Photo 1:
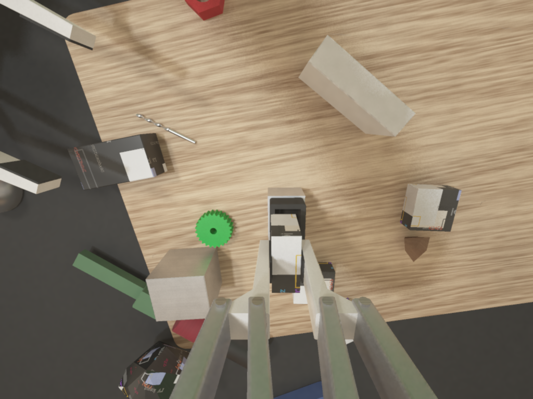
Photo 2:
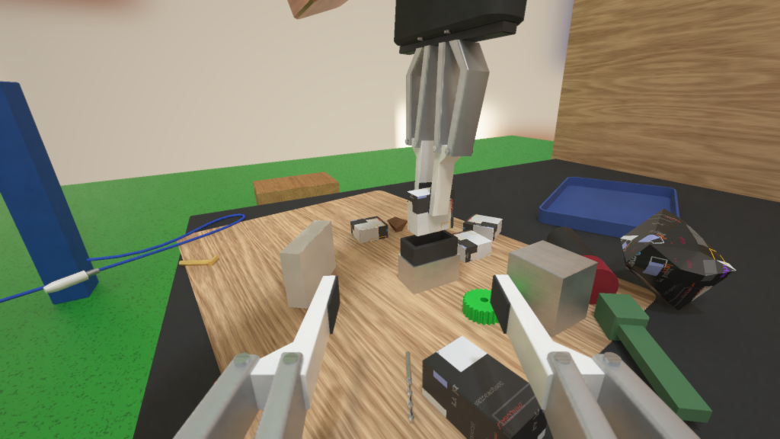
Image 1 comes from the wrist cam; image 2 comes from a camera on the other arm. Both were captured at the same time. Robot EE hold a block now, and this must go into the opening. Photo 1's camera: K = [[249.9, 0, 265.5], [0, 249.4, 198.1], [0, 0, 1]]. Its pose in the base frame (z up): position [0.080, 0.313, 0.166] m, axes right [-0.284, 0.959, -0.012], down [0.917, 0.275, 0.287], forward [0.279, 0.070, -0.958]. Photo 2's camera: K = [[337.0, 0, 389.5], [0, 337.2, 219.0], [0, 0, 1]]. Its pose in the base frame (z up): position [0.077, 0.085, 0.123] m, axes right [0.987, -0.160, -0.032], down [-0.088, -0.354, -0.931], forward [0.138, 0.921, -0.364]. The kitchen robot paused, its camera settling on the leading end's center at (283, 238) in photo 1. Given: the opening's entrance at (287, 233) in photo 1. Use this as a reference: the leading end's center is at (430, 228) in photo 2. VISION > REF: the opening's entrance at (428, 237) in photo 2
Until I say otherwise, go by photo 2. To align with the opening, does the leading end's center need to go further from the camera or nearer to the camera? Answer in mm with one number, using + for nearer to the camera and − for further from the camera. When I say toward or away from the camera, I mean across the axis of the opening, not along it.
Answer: -3.8
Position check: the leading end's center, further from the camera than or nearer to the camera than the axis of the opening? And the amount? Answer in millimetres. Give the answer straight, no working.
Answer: 3.8 mm nearer
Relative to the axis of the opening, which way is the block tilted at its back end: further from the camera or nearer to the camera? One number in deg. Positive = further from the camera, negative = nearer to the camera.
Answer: 0
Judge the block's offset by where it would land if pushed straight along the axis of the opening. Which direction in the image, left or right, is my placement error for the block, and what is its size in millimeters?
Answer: Right, 1.2 mm
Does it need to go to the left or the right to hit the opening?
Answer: left
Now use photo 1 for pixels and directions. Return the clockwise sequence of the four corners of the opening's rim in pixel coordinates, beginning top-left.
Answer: (274, 209), (300, 208), (299, 256), (274, 256)
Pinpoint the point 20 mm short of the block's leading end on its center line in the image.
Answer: (284, 253)
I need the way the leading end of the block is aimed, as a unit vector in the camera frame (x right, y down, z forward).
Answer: [0.01, -0.29, 0.96]
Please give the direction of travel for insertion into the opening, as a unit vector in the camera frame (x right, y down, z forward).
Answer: [0.01, -0.29, 0.96]
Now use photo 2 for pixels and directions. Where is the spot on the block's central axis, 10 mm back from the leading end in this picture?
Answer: (430, 218)
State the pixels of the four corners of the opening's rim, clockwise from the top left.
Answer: (405, 238), (440, 230), (452, 237), (415, 246)
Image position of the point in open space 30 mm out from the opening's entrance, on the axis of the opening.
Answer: (429, 205)
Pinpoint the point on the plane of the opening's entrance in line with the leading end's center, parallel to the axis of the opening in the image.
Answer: (430, 239)
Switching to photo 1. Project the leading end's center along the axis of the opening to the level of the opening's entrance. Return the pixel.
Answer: (282, 232)
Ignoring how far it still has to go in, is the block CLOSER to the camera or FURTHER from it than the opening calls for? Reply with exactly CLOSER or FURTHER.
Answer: CLOSER
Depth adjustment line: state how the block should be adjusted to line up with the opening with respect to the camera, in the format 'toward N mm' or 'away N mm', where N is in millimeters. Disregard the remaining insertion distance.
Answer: away 1.5 mm
